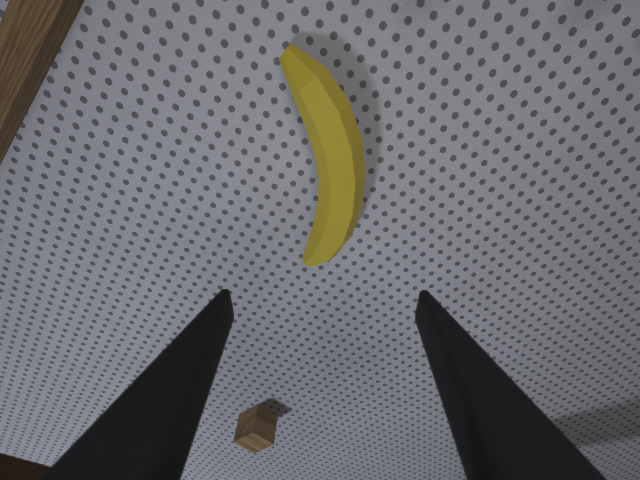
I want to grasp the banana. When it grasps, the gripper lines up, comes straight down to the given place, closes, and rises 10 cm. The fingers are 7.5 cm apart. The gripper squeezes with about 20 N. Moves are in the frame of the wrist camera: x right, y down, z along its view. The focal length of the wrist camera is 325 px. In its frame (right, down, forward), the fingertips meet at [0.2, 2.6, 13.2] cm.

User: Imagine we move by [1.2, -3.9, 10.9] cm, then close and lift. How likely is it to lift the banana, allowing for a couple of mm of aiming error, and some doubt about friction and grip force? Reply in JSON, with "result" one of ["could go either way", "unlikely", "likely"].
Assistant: {"result": "likely"}

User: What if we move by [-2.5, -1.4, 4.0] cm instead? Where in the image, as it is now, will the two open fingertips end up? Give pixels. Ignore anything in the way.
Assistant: [205, 261] and [347, 262]

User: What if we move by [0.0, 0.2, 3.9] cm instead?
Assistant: [252, 293] and [394, 294]
